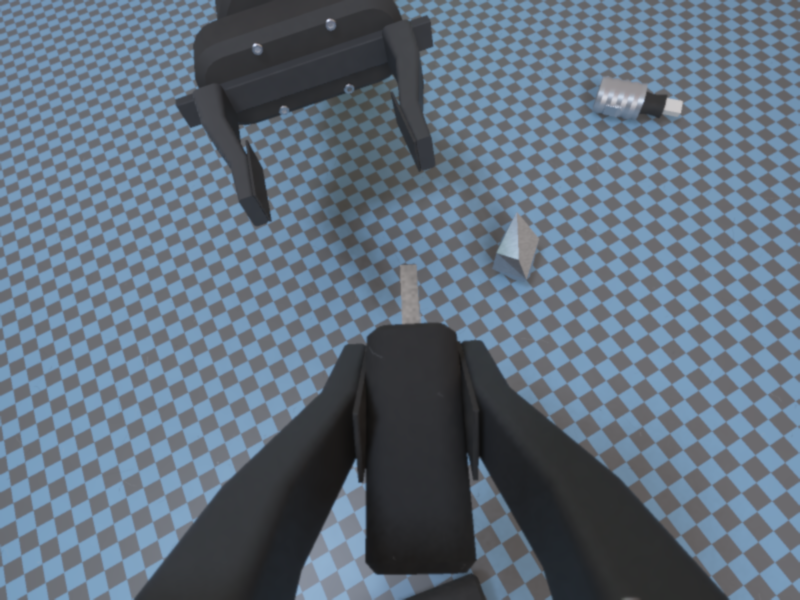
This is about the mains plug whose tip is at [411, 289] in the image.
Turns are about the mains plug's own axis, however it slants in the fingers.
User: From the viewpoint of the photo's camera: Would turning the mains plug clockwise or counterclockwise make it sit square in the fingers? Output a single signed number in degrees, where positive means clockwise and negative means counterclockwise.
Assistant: 1.9
